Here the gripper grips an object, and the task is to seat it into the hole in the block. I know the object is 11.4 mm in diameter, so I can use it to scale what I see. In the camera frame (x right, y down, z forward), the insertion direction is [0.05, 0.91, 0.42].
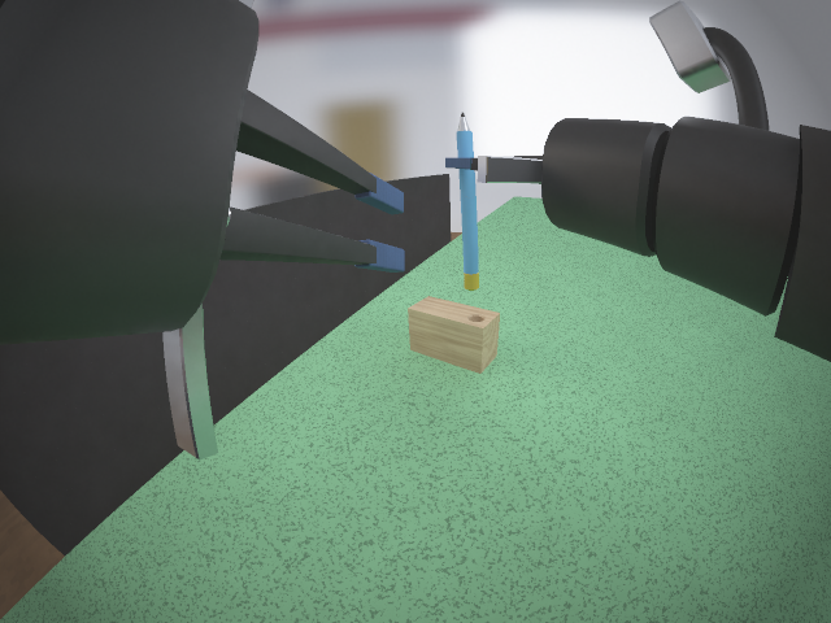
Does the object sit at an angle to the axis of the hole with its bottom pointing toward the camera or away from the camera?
Toward
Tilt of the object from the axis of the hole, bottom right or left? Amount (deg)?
Right, 2°
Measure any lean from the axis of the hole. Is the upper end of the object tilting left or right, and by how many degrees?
Left, 2 degrees
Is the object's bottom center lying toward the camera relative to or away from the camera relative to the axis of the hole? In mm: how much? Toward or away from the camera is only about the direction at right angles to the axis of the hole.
Hard to tell from this view: somewhere between 9 mm toward and 2 mm away. A closer look or another angle would help.
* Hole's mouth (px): (476,317)
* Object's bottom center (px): (471,288)
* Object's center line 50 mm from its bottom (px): (469,223)
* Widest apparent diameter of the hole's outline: 15 px
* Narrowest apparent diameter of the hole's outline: 7 px
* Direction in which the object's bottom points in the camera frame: [0.08, 0.92, 0.38]
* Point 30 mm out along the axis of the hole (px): (477,283)
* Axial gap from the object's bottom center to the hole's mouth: 26 mm
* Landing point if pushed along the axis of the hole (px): (470,319)
